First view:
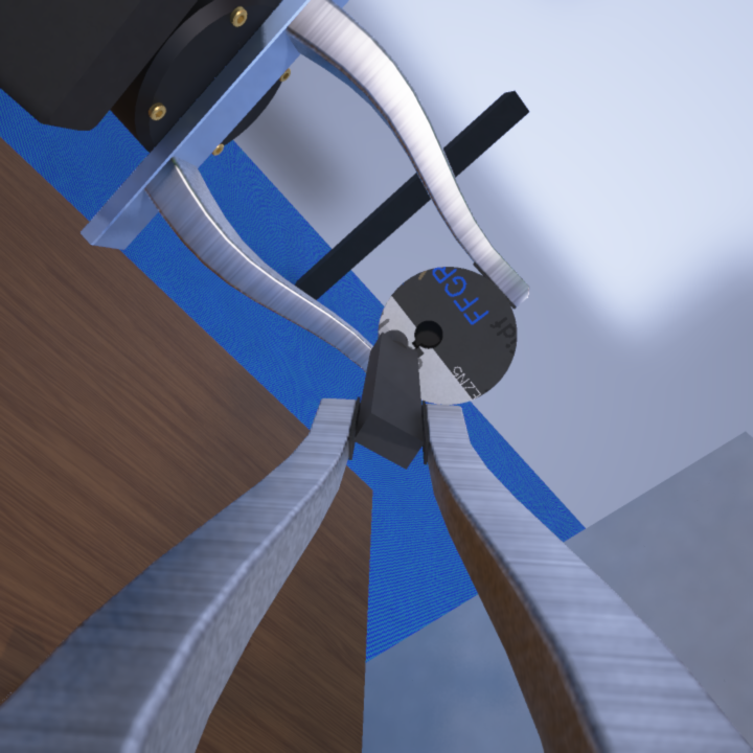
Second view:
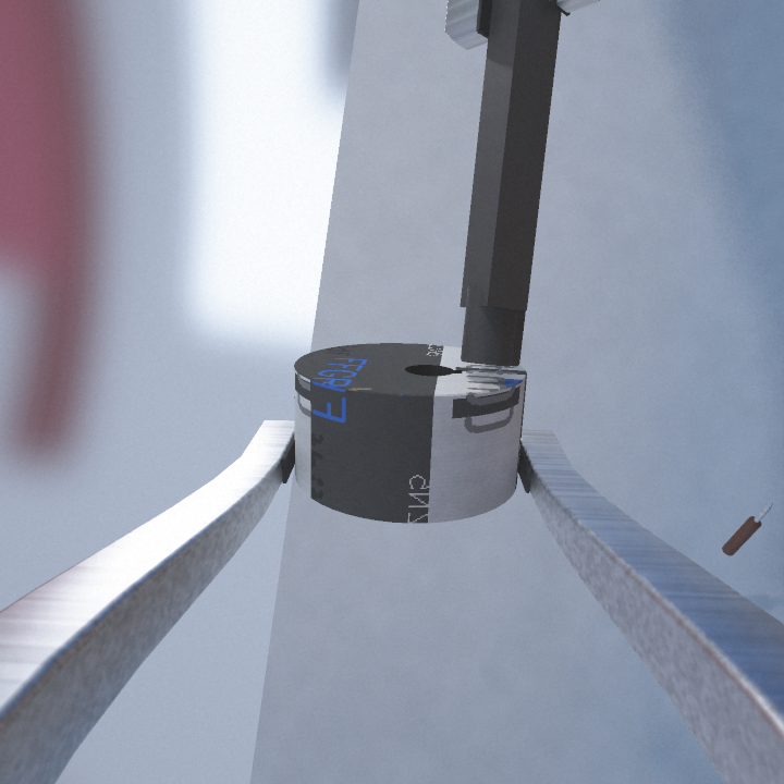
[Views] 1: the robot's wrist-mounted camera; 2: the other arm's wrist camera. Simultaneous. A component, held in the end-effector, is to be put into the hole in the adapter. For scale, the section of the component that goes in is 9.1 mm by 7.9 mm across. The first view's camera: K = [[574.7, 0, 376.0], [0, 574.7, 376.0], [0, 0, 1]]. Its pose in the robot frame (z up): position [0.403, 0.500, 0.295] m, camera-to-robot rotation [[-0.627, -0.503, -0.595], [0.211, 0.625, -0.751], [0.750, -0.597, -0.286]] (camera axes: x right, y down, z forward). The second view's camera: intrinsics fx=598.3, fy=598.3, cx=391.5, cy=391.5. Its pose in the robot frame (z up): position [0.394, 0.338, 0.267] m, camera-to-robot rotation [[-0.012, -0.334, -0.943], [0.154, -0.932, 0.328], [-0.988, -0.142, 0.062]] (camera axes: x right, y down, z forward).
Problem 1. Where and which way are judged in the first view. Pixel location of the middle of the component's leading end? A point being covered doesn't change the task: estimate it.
[394, 343]
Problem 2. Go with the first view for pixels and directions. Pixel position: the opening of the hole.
[428, 334]
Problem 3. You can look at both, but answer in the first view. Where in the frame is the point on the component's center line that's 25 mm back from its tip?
[392, 371]
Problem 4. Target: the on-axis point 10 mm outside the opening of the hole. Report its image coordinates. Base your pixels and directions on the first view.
[427, 338]
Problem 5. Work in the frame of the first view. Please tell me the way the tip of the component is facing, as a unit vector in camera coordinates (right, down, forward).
[0.04, -0.33, 0.94]
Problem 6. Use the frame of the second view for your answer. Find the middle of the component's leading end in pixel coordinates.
[485, 363]
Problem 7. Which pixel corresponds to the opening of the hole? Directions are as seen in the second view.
[429, 370]
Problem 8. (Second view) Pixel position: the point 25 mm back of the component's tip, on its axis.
[504, 197]
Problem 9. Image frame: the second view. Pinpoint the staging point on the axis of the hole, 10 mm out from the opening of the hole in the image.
[432, 309]
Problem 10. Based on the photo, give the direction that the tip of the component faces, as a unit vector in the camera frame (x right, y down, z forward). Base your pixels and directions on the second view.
[-0.09, 0.99, 0.10]
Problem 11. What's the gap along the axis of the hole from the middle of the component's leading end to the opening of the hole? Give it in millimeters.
2.5 mm
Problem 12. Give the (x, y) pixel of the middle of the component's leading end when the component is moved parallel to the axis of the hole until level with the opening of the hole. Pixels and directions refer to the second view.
[484, 379]
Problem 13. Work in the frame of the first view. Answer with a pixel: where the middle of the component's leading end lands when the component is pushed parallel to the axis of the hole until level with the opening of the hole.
[395, 342]
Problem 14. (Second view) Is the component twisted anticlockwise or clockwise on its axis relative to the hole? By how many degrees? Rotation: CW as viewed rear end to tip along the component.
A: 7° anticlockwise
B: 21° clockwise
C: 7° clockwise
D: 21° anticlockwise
D
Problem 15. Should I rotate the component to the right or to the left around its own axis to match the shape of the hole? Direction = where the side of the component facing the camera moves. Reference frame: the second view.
Left
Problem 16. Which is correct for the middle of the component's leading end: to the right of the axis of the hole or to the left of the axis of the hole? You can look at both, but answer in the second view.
Right
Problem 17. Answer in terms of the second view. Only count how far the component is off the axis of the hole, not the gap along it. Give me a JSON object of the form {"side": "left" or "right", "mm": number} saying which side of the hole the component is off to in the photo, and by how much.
{"side": "right", "mm": 8.8}
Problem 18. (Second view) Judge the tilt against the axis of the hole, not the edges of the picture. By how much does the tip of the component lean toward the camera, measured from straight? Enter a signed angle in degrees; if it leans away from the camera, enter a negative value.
10°
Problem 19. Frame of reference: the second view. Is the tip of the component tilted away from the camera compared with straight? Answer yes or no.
no
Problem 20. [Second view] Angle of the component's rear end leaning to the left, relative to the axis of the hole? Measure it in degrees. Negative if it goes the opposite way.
-3
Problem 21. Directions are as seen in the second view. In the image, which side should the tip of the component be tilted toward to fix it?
Right
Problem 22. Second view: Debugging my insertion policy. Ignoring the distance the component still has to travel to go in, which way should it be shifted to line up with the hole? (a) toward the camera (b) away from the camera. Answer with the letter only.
b
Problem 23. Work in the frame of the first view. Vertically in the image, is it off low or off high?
Low
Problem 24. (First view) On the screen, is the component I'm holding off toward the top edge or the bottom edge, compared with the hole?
bottom
